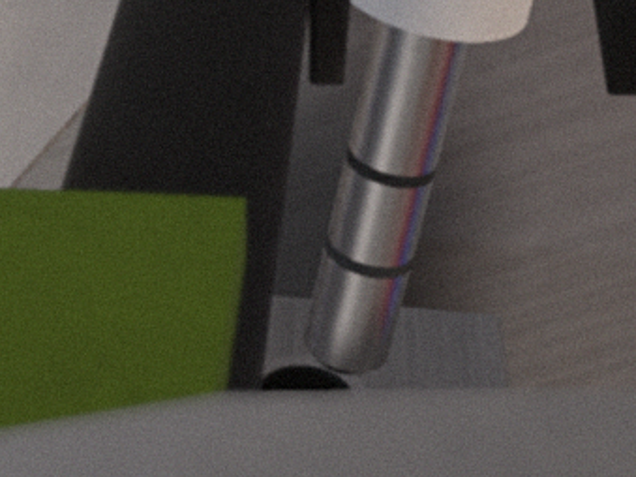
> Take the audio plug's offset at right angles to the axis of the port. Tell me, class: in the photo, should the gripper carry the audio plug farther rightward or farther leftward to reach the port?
It should carry it farther leftward.

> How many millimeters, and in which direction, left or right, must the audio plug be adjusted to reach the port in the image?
3 mm, left

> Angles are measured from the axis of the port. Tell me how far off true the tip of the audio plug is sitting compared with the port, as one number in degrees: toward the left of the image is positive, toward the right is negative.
7.4°

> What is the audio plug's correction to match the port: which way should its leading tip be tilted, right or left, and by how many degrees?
Right, 7.4 degrees

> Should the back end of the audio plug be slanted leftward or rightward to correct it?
It should be slanted leftward.
